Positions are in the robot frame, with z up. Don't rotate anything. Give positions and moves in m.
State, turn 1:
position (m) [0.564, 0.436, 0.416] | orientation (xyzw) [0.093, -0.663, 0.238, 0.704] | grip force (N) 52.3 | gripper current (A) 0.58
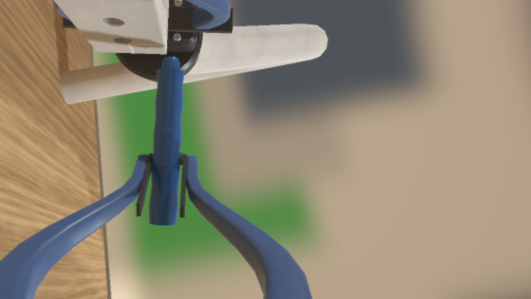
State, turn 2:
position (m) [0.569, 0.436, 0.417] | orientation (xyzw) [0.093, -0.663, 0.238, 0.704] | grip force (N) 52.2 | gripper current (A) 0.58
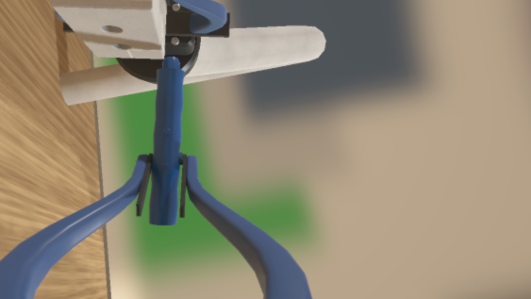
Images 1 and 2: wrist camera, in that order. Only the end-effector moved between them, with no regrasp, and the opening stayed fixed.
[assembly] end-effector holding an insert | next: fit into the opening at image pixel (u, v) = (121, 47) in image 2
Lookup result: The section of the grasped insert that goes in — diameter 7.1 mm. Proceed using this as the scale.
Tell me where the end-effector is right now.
[0.569, 0.436, 0.417]
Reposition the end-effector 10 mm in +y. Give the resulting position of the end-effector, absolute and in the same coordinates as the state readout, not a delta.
[0.569, 0.446, 0.417]
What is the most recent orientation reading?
[0.093, -0.663, 0.238, 0.704]
